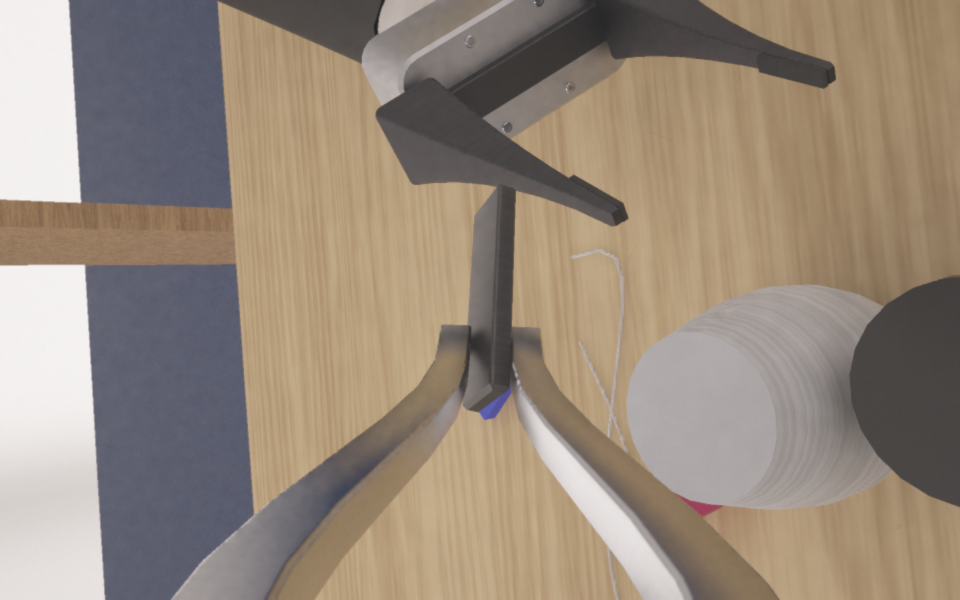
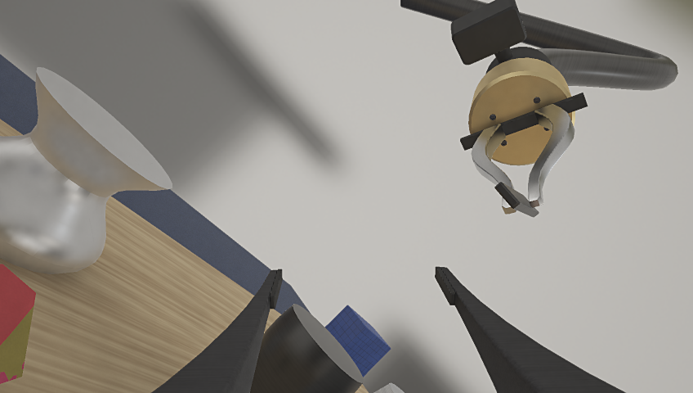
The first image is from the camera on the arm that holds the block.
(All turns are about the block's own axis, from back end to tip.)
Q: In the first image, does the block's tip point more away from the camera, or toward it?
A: Away
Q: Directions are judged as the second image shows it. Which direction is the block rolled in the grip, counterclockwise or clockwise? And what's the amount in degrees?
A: 24° counterclockwise
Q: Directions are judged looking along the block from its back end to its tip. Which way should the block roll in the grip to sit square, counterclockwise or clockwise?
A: Counterclockwise
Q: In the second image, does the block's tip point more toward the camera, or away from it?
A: Toward
